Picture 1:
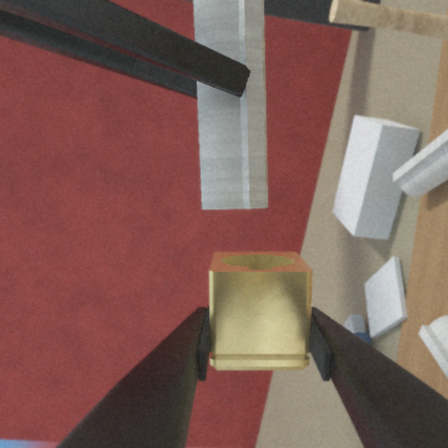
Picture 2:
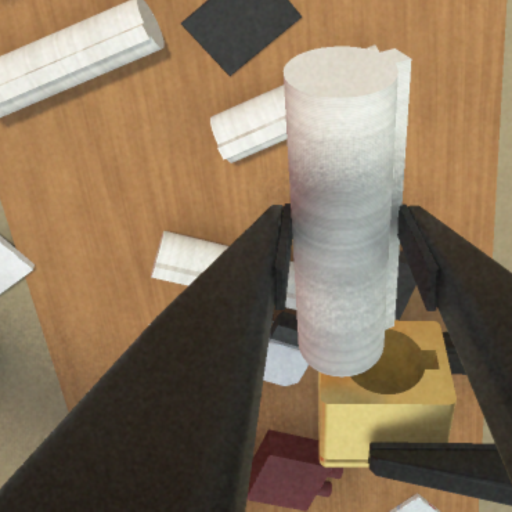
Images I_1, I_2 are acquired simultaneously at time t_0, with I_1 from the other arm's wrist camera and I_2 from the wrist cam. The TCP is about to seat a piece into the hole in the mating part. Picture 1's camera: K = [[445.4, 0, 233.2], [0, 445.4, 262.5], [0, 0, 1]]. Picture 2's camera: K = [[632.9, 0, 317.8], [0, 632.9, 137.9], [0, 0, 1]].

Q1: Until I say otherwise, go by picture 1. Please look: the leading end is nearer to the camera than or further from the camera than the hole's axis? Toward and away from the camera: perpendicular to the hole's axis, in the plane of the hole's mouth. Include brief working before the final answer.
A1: Picture 1: leading end at (235, 208), hole at (257, 260)
Picture 2: leading end at (341, 340), hole at (384, 359)
Let g be the gap along the axis, d the offset away from picture 1's camera, and s the offset to the right in picture 1
s ≈ -7.6 mm
In picture 1 it looks 17.9 mm out along the axis: 0.99 g + 0.17 d = 17.9
In picture 2 it looks -11.7 mm across the axis (right is positive): -0.99 d - 0.14 s = -11.7
Solving: g = 15.9 mm, d = 12.9 mm
Answer: Further
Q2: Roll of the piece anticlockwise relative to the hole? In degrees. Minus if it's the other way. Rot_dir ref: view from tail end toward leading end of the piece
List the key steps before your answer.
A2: Across its leading end, its midline runs from (205, 209) to (262, 206)
Matched to the hole, that would run from (202, 209) to (267, 207)
So it's rolled about 29° anticlockwise
Answer: 29
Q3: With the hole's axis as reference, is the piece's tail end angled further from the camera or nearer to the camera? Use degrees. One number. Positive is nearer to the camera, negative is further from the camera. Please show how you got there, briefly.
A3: If it were straight, the piece would be seen about 87° from end-on
It's seen about 89° from end-on
Its tail end leans 89 - 87 = 2° further from the camera, so its leading end points nearer to the camera
Answer: -2
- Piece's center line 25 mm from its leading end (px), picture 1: (232, 133)
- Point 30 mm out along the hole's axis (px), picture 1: (258, 164)
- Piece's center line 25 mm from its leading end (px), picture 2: (341, 271)
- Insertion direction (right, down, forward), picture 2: [-0.01, 0.86, 0.51]
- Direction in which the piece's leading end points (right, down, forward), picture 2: [0.02, 0.84, 0.54]
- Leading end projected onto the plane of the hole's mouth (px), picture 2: (339, 380)
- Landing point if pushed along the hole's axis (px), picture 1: (234, 254)
